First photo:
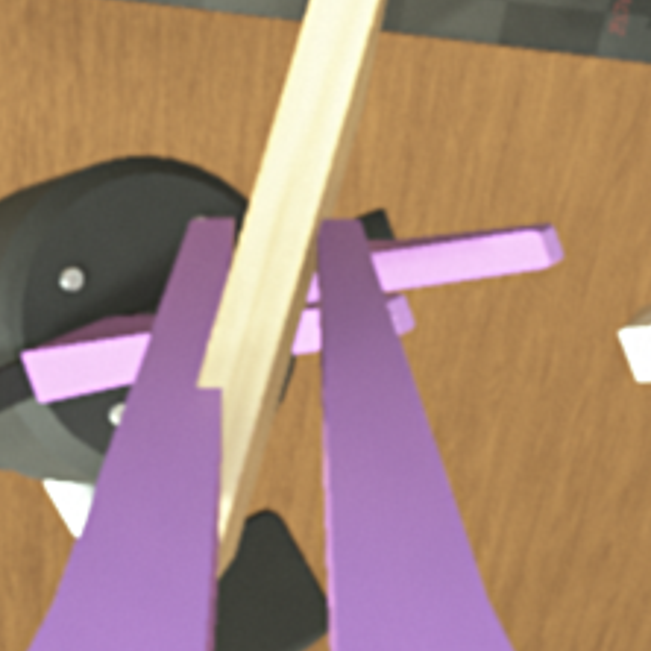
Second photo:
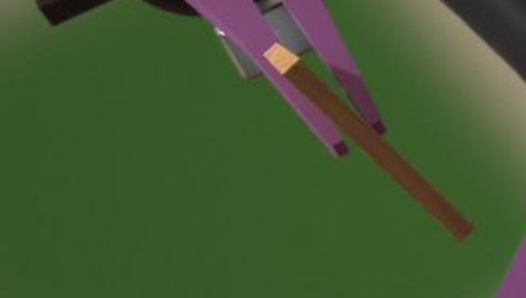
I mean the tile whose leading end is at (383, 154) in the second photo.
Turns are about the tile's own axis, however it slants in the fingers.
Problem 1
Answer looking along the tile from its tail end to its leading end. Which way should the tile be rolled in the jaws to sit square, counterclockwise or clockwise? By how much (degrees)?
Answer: counterclockwise, 16°

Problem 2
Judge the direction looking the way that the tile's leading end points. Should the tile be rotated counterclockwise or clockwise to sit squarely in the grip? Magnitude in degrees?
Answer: counterclockwise, 16°

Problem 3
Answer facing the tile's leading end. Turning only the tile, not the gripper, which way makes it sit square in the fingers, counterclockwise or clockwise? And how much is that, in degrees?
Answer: clockwise, 16°

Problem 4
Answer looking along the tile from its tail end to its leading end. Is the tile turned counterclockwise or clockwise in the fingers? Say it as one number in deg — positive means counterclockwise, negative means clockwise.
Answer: -16
